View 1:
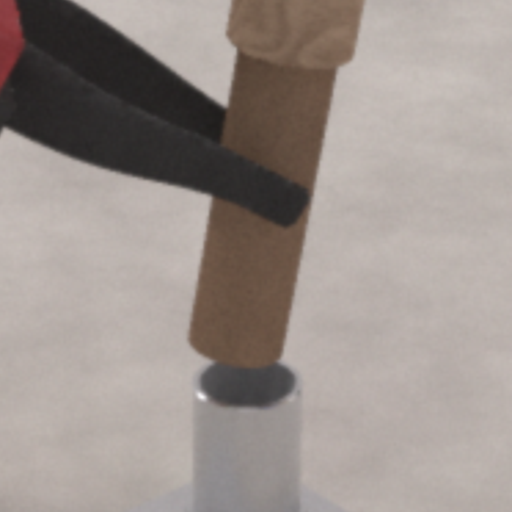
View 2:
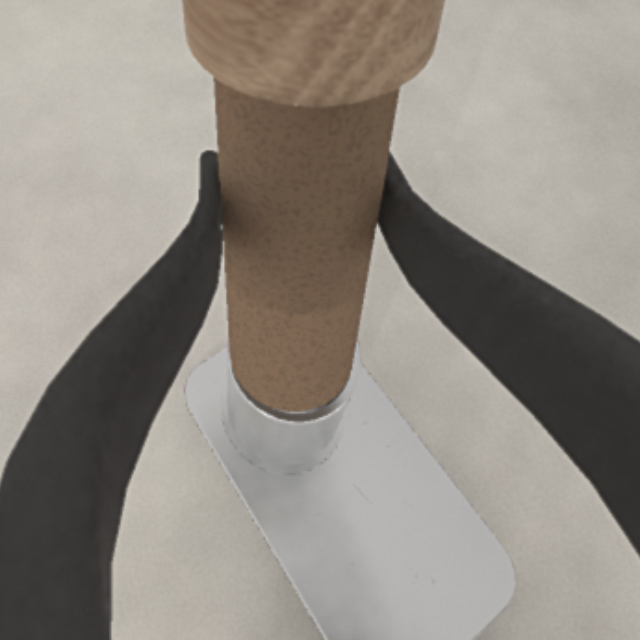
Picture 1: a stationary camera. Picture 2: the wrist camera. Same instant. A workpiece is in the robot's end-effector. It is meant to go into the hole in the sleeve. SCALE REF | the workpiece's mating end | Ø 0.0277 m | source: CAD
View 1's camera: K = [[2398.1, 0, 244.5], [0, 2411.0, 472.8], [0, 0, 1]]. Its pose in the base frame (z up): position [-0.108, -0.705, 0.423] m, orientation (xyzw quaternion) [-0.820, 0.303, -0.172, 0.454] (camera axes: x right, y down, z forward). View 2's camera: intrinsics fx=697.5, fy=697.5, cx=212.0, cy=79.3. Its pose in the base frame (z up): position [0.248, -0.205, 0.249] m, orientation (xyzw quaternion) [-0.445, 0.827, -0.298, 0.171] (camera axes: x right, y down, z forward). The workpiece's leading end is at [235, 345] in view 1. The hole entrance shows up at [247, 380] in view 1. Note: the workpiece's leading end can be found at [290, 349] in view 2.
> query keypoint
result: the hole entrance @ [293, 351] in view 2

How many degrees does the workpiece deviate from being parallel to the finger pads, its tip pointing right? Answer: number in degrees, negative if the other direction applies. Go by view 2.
1
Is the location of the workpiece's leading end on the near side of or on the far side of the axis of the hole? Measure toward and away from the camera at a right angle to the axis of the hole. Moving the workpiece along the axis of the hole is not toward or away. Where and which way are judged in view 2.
Near side
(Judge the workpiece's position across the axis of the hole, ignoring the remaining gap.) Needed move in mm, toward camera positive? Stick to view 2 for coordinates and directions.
-3.8 mm
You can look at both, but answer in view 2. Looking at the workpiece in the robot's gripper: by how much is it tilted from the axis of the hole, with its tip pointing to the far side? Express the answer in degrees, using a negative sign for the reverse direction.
-9
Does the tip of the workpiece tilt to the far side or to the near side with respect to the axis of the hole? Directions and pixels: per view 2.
Near side
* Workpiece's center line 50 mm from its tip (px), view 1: [264, 184]
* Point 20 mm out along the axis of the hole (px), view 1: [248, 319]
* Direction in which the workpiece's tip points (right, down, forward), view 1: [-0.16, 0.86, 0.48]
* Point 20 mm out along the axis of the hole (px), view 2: [300, 319]
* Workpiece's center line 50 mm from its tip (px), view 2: [298, 207]
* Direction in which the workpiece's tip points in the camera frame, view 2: [0.05, 0.76, 0.65]
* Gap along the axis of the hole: 11.0 mm
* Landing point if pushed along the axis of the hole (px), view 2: [287, 366]
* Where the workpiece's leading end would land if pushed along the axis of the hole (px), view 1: [235, 378]
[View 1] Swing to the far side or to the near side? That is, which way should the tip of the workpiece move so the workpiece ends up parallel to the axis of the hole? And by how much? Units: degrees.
Far side, 3 deg
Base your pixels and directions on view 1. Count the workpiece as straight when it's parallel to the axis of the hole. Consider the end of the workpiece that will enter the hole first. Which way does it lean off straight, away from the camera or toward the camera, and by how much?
Toward the camera, 3°
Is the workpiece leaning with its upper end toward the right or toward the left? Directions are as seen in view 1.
Its upper end is leaning toward the right.
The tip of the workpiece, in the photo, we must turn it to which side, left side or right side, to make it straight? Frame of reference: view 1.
right
